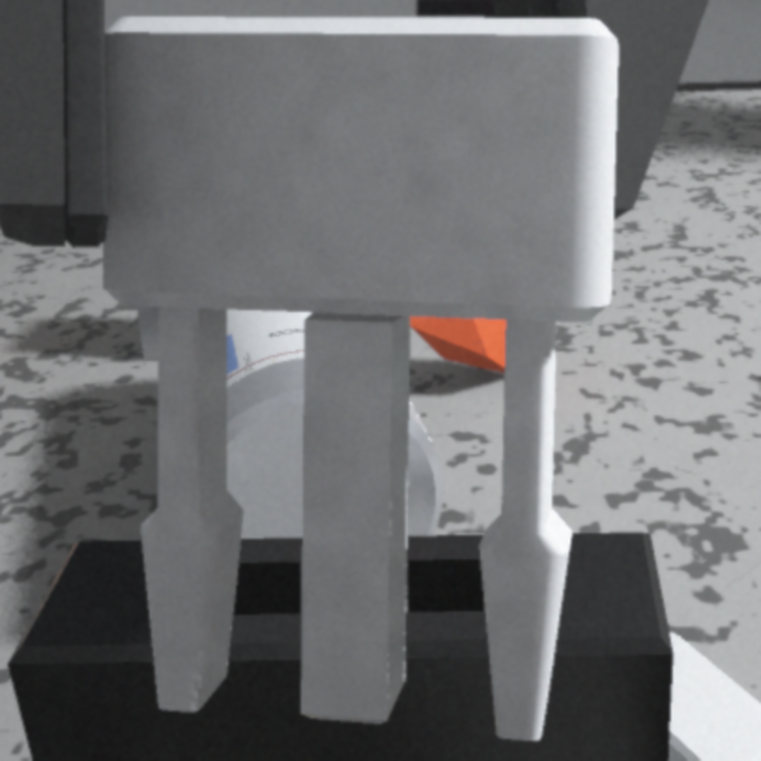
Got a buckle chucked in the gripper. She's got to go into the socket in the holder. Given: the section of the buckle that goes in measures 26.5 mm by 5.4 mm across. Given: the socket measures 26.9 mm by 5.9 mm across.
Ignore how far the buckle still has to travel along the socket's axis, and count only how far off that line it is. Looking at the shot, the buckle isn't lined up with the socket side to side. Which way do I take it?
Left

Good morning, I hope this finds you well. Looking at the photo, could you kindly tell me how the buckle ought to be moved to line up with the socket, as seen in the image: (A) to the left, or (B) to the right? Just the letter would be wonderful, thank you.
A

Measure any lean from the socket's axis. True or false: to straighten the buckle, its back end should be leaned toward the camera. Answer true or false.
true

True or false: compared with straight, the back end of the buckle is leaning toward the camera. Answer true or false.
false

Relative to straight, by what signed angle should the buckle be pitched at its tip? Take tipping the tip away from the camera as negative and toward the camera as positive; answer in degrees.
-18°

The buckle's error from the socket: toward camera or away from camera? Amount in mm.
Toward camera, 13.9 mm.

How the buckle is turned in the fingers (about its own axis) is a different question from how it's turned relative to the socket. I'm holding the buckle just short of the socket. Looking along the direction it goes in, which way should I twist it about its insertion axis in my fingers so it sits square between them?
Counterclockwise

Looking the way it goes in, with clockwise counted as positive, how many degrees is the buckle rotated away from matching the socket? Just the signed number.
+7

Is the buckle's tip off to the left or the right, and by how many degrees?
The left, 6°
